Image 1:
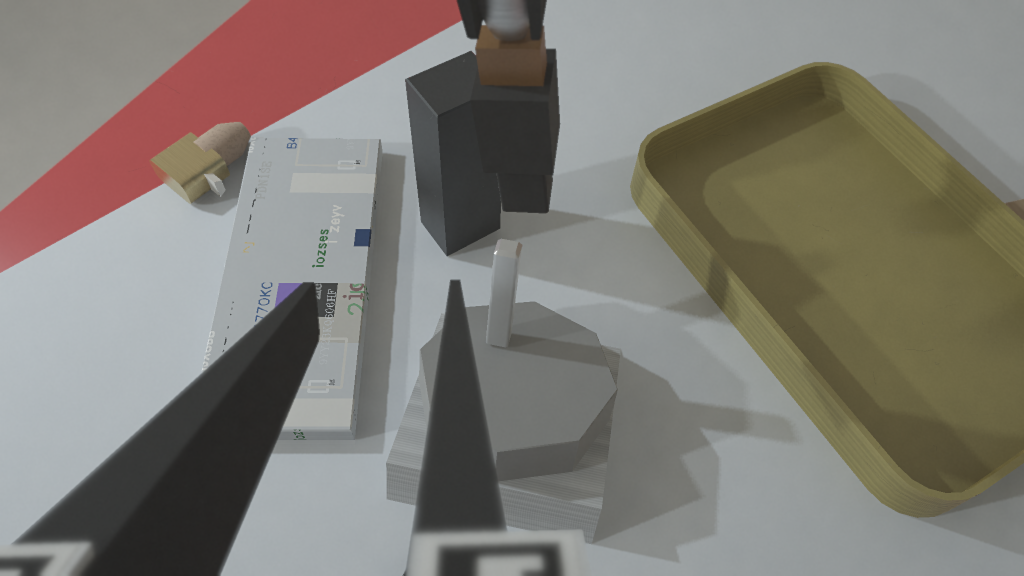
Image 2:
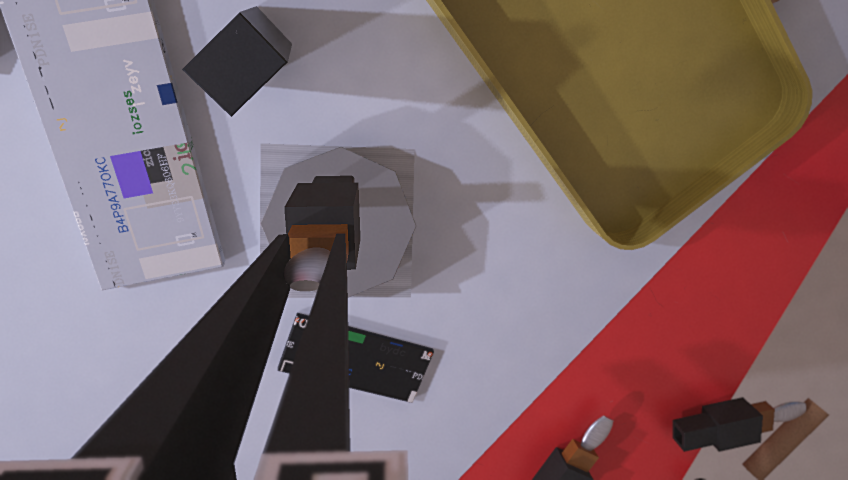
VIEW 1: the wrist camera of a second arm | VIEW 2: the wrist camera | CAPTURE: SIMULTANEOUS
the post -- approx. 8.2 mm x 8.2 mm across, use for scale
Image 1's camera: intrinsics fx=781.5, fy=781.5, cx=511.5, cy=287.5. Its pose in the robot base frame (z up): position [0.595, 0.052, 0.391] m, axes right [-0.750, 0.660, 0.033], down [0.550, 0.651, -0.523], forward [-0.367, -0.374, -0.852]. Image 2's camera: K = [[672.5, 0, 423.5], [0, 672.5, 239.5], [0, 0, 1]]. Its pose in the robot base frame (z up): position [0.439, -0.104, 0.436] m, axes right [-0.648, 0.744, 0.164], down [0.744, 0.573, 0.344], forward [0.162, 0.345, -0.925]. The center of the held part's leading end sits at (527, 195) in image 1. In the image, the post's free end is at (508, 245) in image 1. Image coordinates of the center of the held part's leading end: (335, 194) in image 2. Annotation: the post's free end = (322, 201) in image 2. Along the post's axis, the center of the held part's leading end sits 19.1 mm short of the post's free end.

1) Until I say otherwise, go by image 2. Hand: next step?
Swing the held part's back end 8° to the right and 15° toward the top of the picture, pivoting on its leading end. Roll it 3° clockwise, as seen from its back end. Shift the held part 4.0 mm to the left and 2.7 mm toward the bottom of the picture. Then push it straight on.
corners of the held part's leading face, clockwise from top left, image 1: (508, 176), (553, 178), (548, 214), (501, 212)
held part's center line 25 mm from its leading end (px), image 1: (521, 137)
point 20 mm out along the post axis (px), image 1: (514, 195)
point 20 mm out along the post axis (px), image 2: (324, 202)
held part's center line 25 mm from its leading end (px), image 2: (328, 215)
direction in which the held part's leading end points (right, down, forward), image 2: [-0.04, -0.33, 0.94]
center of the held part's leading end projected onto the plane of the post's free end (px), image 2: (332, 194)
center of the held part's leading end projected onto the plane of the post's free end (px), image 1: (522, 242)

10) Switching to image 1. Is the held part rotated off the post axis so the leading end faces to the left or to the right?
right

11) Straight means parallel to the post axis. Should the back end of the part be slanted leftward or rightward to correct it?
It should be slanted rightward.
